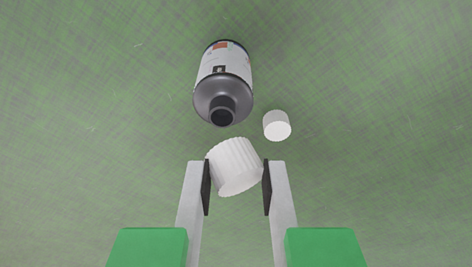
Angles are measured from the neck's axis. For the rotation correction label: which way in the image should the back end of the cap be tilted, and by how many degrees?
Left, 26°
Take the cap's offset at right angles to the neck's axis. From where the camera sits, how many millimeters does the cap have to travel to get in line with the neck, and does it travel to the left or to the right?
3.1 mm, to the left
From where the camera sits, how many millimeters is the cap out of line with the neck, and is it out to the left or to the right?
3.1 mm, to the right
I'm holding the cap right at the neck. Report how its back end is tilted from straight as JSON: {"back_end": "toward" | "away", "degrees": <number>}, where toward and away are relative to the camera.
{"back_end": "away", "degrees": 14}
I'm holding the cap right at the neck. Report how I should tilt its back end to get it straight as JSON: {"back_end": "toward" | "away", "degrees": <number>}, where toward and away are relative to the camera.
{"back_end": "toward", "degrees": 14}
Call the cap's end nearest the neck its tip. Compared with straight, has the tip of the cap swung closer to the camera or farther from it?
closer
